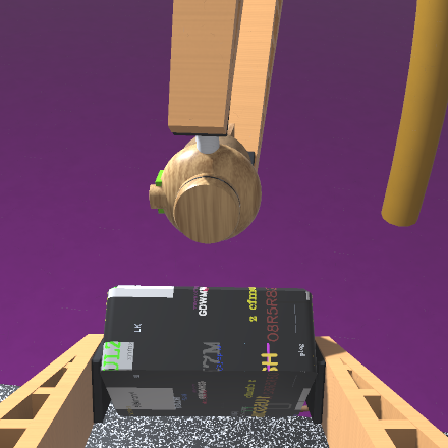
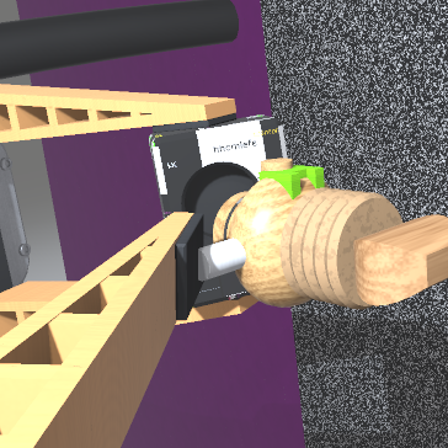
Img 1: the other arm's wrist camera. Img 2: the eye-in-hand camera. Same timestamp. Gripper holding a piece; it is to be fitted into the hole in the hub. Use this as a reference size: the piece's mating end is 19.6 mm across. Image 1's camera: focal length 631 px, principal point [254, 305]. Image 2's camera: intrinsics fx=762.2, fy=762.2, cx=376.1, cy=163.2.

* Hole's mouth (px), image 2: [223, 202]
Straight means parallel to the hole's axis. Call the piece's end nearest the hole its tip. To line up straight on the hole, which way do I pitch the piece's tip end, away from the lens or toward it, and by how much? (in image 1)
Away from the lens, 32°
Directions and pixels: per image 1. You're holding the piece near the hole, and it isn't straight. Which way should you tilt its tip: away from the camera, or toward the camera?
away
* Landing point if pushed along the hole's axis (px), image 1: [204, 312]
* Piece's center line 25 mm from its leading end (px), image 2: [315, 242]
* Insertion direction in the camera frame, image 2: [-0.32, -0.10, 0.94]
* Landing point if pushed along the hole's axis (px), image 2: [225, 209]
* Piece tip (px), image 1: [206, 215]
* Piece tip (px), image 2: [242, 230]
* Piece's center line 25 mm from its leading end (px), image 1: [212, 184]
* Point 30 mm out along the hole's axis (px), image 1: [198, 219]
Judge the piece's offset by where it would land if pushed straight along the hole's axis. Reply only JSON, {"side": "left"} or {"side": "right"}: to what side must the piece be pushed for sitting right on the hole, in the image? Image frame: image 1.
{"side": "left"}
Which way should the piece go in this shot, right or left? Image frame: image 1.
It should go left.
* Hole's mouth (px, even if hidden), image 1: [196, 312]
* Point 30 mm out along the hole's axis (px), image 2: [239, 220]
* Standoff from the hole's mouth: 32 mm
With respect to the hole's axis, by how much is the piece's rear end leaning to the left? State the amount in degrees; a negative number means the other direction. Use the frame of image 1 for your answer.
-4
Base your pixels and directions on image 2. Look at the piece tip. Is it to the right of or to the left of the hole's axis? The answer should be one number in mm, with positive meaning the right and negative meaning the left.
0
